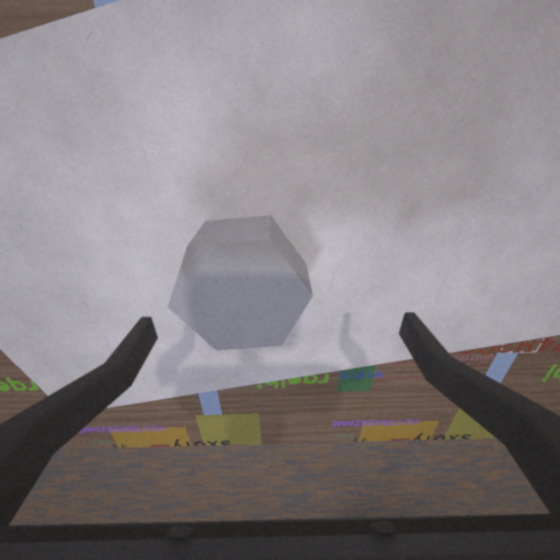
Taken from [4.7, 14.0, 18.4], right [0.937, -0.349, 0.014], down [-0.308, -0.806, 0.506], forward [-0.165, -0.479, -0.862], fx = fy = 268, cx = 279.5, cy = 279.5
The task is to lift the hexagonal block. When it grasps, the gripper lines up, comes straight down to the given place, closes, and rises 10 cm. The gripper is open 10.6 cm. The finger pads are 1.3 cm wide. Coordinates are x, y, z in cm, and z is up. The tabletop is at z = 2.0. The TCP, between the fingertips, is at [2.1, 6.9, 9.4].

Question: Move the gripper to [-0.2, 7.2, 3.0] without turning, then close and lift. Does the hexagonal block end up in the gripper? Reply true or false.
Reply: true

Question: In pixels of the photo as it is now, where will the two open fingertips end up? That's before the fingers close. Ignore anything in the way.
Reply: [160, 269] and [324, 266]

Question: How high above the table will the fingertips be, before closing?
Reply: 1.0 cm
